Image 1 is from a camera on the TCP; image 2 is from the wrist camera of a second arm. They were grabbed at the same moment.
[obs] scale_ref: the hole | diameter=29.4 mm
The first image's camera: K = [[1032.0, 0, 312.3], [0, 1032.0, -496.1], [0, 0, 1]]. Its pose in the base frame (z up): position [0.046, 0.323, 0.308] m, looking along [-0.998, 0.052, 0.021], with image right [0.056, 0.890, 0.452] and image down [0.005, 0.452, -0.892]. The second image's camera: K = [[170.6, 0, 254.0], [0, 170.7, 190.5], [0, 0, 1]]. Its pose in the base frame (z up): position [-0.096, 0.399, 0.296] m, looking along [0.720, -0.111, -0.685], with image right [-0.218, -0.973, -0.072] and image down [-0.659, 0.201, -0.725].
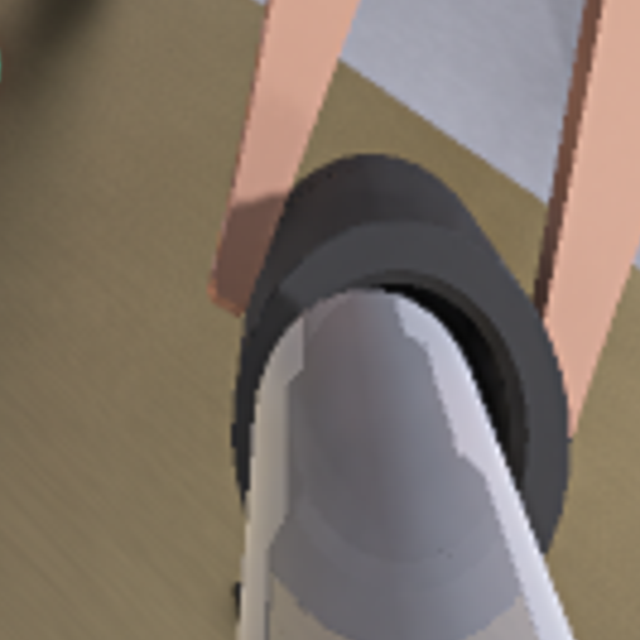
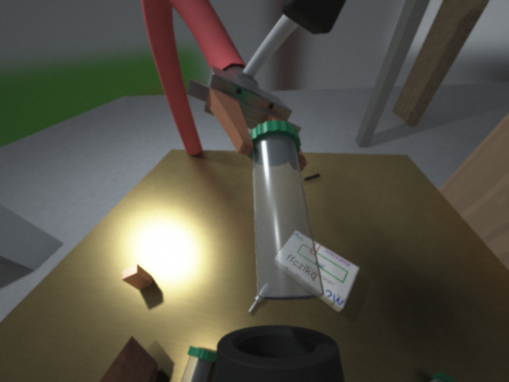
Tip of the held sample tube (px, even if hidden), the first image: [367, 423]
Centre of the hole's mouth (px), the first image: [401, 423]
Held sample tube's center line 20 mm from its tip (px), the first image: [380, 513]
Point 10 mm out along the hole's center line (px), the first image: [409, 457]
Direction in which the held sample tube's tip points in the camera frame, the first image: [-0.02, 0.37, 0.93]
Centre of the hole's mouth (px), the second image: [275, 339]
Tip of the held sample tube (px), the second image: [290, 297]
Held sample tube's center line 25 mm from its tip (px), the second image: [283, 236]
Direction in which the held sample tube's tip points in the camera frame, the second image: [0.03, 0.88, -0.47]
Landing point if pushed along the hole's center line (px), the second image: [294, 341]
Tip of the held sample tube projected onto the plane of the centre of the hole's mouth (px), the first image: [360, 379]
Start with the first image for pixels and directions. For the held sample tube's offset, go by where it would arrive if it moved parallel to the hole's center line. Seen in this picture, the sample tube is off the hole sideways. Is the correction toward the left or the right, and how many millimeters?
Toward the right, 4 mm
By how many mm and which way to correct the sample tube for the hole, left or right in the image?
4 mm right
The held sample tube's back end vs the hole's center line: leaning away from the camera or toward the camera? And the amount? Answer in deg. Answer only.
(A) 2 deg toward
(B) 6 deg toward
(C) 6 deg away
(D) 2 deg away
D
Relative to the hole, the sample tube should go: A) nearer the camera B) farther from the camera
B
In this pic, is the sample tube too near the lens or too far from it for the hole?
Too near
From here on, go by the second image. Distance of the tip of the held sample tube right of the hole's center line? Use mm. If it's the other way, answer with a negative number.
7
